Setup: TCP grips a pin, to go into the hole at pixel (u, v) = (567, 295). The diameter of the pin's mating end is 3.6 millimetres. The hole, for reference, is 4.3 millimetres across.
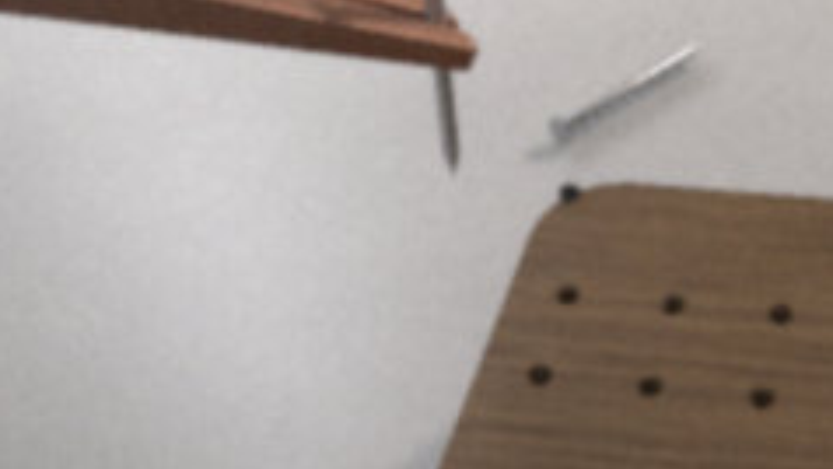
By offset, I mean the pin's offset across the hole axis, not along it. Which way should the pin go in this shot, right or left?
It should go right.
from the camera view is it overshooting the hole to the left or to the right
to the left
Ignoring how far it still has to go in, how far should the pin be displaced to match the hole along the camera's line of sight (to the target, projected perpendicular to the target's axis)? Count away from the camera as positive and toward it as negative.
-29.6 mm
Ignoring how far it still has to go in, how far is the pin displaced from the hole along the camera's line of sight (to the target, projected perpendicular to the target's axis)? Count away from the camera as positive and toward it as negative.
+29.6 mm
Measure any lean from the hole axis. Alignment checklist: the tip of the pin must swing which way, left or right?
right
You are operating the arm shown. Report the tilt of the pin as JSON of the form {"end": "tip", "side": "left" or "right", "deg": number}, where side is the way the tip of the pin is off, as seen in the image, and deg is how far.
{"end": "tip", "side": "left", "deg": 8}
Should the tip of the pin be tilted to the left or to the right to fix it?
The tip should be tilted to the right.
